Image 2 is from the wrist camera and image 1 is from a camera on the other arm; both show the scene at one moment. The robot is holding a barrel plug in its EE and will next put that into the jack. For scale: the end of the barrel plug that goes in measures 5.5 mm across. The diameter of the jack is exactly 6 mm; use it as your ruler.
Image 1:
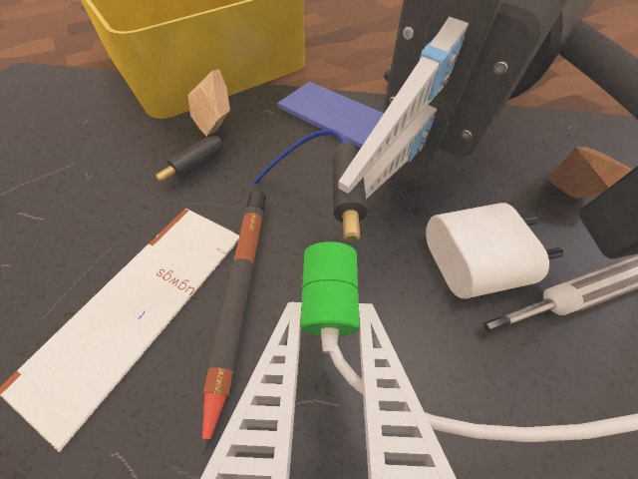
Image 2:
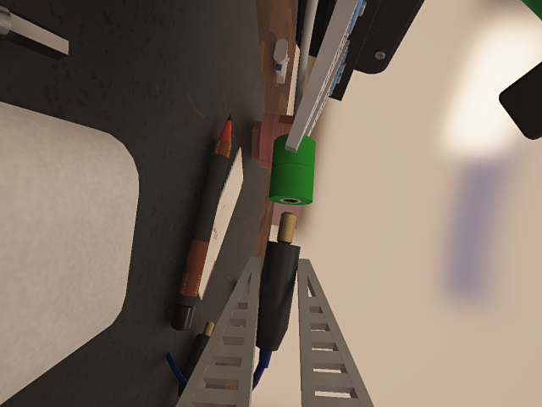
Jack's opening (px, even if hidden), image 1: [330, 254]
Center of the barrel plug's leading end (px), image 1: [352, 239]
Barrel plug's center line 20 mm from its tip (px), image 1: [349, 194]
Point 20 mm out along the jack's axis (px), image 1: [330, 203]
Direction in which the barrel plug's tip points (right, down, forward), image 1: [-0.02, 0.81, -0.58]
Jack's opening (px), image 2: [290, 200]
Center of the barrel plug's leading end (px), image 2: [289, 212]
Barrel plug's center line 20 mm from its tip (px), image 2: [279, 270]
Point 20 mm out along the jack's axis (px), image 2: [286, 253]
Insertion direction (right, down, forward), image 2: [0.09, -0.97, 0.20]
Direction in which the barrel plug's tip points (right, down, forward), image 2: [0.18, -0.97, 0.18]
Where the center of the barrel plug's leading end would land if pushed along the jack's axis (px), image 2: [290, 196]
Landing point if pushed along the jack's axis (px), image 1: [352, 255]

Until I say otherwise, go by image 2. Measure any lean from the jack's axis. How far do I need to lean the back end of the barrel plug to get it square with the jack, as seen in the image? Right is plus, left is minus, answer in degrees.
5°

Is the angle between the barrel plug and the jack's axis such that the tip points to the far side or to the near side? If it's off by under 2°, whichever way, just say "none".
none

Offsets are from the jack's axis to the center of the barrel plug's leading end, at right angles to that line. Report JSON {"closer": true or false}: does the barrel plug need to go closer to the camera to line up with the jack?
{"closer": false}

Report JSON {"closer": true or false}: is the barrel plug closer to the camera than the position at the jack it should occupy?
{"closer": true}
